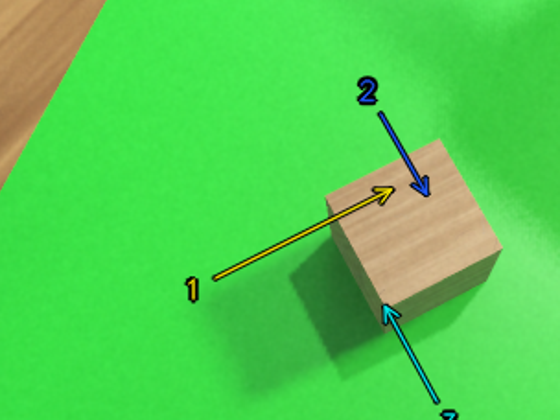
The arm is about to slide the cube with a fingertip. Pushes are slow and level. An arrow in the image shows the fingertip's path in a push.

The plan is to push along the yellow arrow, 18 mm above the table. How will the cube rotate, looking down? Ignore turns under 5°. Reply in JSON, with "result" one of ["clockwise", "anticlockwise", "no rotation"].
{"result": "clockwise"}
